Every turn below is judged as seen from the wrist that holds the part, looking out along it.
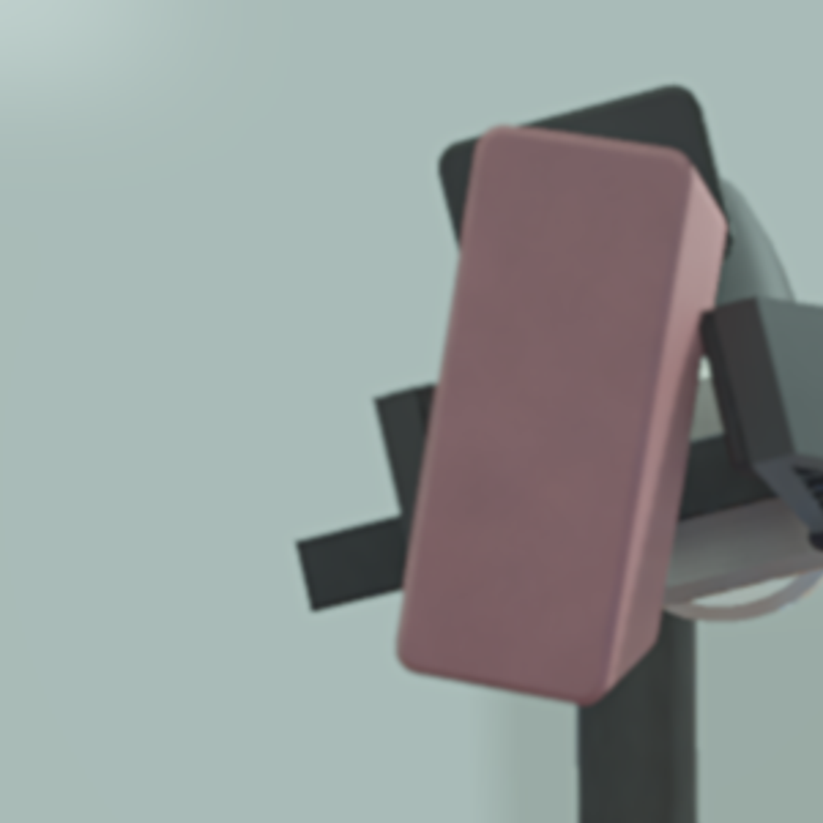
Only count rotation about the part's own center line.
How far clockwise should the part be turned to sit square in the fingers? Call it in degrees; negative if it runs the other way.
23.9
